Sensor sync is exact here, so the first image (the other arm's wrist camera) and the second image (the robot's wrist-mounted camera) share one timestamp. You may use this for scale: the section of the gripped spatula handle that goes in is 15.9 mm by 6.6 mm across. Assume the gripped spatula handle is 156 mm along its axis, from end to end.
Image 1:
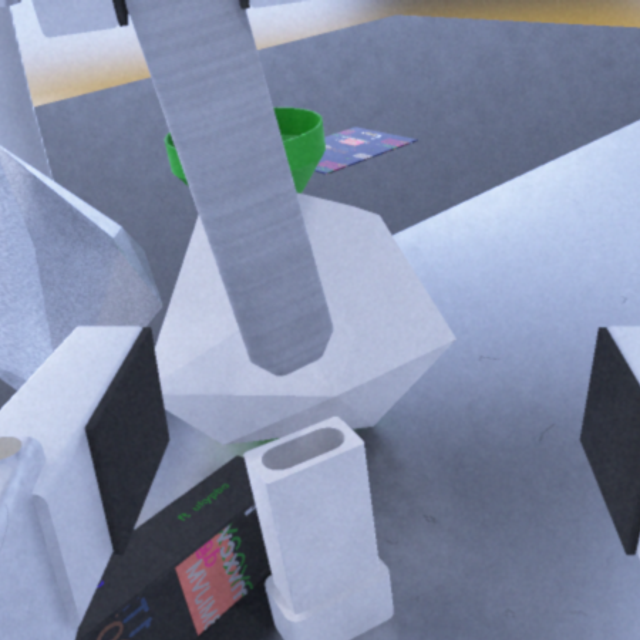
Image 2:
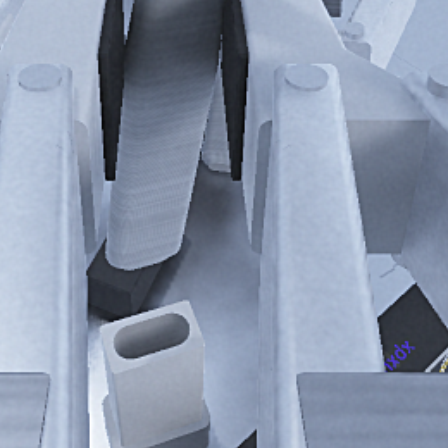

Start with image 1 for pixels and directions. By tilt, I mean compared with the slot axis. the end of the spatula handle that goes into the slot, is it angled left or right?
right
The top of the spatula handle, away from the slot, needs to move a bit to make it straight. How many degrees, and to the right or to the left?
6.7° to the right
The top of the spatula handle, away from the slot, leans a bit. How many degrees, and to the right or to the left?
6.7° to the left
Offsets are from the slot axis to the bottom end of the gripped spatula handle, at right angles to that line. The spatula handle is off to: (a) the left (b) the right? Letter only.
b
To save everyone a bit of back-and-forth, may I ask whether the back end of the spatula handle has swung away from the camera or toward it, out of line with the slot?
Away
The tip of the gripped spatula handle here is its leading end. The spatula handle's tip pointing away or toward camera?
toward
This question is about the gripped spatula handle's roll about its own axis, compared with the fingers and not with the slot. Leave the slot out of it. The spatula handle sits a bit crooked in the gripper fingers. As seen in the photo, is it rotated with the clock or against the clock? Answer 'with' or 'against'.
against
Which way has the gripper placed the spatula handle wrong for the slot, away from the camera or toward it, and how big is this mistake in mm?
Toward the camera, 5.0 mm.
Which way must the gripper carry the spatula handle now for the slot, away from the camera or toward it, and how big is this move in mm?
Away from the camera, 5.0 mm.
